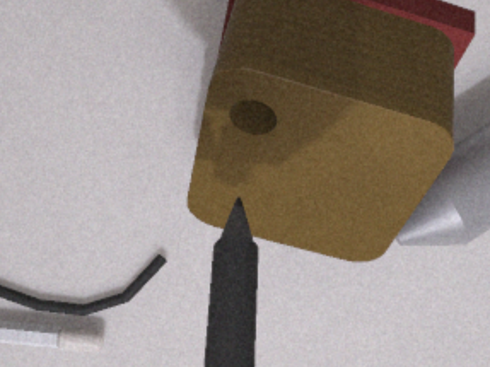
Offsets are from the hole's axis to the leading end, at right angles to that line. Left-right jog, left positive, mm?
1.2 mm
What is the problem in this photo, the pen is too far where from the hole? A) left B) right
B
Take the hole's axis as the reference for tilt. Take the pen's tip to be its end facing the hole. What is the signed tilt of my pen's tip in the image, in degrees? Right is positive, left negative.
-8°
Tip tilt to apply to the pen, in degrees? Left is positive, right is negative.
-8°
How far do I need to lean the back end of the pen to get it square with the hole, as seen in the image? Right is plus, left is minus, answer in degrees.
-8°
